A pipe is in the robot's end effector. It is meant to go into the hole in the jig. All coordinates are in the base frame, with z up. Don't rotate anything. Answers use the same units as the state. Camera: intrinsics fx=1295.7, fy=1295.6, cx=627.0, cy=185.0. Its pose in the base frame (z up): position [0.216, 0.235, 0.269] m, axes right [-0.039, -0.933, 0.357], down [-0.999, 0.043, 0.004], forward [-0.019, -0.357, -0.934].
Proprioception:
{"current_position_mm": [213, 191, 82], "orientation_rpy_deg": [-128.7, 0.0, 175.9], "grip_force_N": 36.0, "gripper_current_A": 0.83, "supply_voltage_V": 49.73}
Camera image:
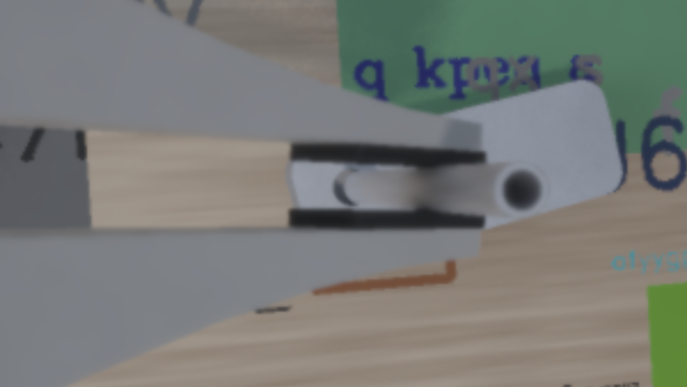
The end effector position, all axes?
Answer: [213, 191, 82]

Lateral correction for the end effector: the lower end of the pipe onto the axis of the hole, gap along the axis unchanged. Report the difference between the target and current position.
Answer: [0, 0, 0]

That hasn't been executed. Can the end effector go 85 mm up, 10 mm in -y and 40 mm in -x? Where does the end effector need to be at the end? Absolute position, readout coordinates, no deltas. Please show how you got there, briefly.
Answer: Now at [213, 191, 82]
Move by [-40, -10, 85]
x: 213 - 40 = 173
y: 191 - 10 = 181
z: 82 + 85 = 167
So: [173, 181, 167]
